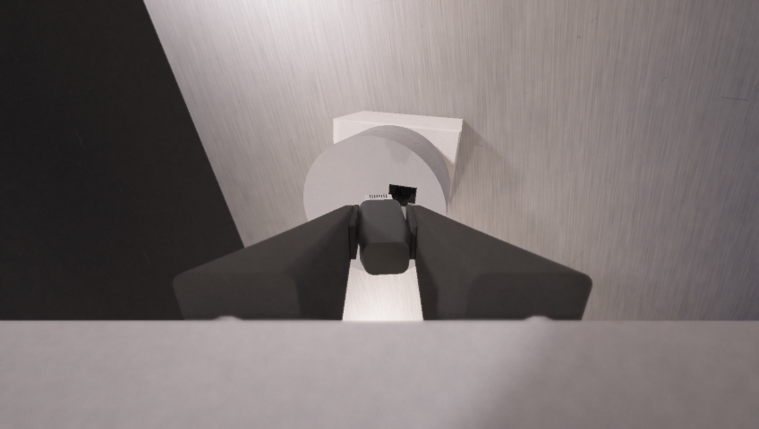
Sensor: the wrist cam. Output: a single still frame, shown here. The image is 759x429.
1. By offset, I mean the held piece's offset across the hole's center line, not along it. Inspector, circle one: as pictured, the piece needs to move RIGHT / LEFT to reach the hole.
Right
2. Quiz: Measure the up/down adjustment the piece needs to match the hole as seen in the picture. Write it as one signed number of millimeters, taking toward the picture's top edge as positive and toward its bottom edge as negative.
+1 mm
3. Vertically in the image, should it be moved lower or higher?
Higher
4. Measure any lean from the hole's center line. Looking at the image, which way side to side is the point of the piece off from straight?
Left
